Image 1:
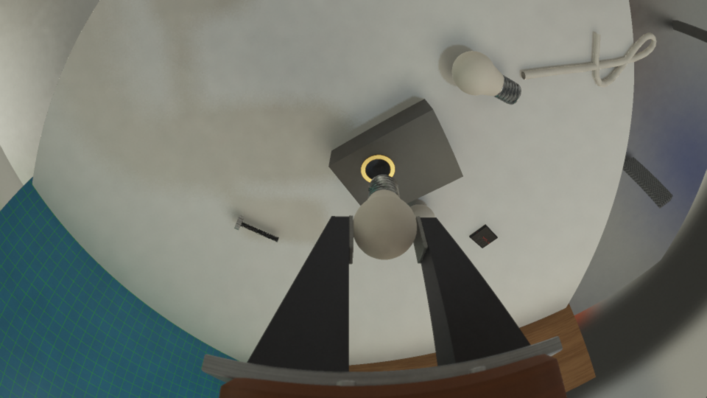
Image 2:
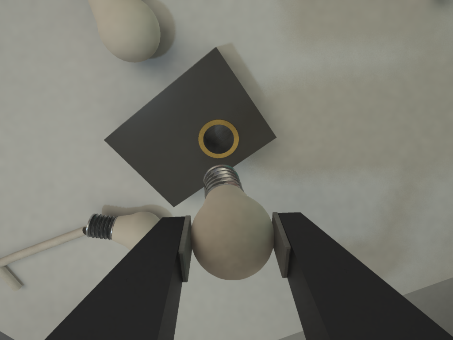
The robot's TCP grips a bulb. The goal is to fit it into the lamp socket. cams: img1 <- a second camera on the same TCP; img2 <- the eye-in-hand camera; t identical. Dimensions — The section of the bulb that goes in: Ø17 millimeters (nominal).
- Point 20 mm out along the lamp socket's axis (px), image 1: [380, 187]
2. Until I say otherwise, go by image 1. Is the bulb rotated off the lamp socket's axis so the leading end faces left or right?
Right
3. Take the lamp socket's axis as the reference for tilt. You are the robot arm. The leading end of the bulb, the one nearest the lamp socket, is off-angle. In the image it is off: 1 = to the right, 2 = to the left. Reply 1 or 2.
1
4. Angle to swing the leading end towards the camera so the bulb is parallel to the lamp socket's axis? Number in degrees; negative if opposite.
6
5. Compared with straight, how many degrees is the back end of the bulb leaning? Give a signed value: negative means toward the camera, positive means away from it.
-6°
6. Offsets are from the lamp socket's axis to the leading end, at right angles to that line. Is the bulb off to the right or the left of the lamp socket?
It's off to the right.
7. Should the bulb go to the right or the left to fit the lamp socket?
It should go to the left.
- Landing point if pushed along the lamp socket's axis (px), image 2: [218, 153]
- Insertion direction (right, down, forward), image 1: [0.04, -0.61, 0.79]
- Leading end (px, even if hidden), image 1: [383, 187]
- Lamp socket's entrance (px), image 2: [218, 139]
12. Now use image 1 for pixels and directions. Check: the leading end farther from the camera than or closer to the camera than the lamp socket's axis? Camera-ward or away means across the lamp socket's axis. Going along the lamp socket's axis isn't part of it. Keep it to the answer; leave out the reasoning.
Closer
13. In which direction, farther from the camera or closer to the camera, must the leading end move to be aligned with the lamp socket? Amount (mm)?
Farther, 8.2 mm
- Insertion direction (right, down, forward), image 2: [-0.06, -0.45, 0.89]
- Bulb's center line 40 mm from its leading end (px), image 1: [384, 234]
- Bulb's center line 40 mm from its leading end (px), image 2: [234, 245]
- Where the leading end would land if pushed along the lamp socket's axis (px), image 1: [379, 159]
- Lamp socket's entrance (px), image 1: [378, 170]
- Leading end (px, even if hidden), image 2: [220, 178]
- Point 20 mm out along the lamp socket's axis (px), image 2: [220, 153]
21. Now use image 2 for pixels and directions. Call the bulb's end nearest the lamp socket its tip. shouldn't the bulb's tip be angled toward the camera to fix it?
no
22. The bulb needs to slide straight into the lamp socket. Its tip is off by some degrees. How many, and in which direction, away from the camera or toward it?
5 degrees, toward the camera.
